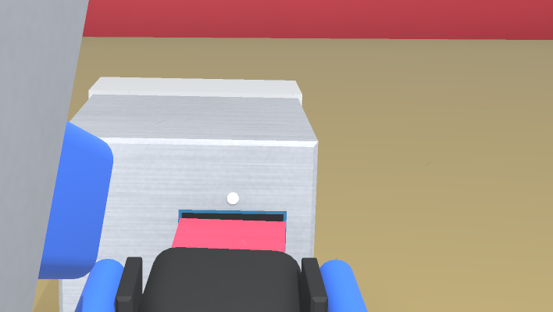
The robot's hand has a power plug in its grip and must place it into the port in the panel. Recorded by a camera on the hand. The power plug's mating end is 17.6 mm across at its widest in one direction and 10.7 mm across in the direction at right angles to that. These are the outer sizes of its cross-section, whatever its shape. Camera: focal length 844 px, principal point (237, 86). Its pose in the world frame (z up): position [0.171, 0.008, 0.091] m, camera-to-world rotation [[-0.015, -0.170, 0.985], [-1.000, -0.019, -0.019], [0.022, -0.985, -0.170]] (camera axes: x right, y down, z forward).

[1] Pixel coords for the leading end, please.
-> (232, 248)
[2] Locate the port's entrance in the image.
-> (231, 243)
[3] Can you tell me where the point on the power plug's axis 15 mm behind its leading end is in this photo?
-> (225, 294)
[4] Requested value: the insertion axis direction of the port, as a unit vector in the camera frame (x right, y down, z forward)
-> [-0.02, -0.17, 0.99]
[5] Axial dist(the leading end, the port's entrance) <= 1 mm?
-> no
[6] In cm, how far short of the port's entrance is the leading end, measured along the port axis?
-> 0.57 cm
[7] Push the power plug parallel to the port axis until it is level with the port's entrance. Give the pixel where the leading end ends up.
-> (232, 236)
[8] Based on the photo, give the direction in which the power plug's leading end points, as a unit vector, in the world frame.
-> [0.99, -0.08, 0.11]
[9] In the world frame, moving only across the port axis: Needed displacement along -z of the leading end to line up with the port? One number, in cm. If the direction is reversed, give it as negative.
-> 0.12
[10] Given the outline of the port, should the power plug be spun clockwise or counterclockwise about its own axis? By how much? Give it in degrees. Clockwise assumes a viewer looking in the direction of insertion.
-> clockwise, 1°
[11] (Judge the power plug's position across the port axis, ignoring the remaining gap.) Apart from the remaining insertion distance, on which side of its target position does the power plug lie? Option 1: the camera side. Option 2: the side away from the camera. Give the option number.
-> 1
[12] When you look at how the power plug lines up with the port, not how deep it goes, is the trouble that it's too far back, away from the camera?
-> No
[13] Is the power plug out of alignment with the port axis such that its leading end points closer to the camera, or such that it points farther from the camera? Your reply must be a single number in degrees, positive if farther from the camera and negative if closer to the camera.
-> -6
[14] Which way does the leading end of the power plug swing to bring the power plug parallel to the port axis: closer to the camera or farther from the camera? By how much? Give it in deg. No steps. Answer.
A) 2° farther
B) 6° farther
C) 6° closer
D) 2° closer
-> B
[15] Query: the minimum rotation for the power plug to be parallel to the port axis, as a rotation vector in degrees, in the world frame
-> [0, 7, 4]
